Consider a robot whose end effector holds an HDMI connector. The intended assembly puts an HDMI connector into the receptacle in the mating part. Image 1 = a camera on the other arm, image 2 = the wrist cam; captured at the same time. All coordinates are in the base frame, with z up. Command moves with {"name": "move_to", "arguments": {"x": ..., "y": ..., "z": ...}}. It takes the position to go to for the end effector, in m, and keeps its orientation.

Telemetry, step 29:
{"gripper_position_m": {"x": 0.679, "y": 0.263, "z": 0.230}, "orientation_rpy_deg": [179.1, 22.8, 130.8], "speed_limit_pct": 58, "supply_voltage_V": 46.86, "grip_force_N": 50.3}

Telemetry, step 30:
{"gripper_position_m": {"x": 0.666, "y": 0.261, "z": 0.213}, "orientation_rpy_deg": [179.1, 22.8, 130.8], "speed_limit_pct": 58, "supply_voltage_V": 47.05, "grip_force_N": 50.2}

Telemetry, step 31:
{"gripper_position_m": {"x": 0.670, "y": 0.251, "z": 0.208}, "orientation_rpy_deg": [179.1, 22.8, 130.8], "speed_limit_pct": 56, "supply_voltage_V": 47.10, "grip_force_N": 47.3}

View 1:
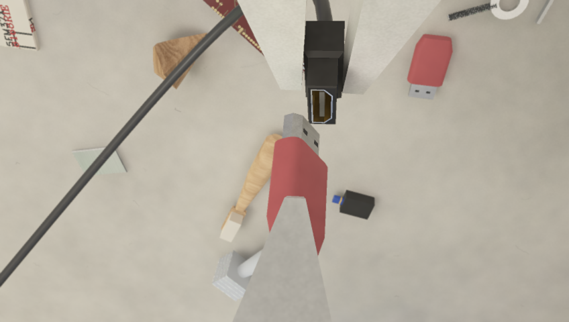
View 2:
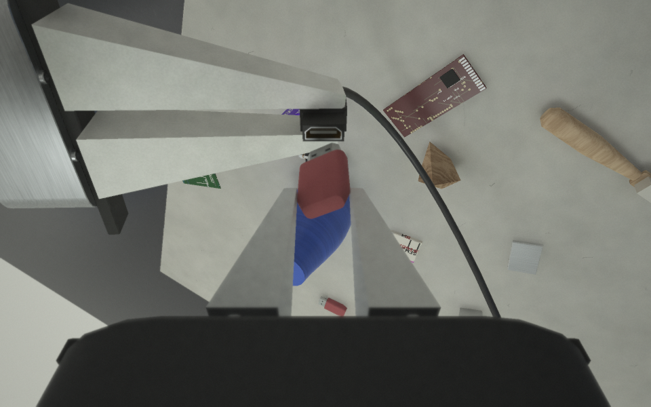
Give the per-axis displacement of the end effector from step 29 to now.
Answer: {"x": -0.009, "y": -0.012, "z": -0.022}
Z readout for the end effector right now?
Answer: 0.208
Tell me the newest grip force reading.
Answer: 47.3 N
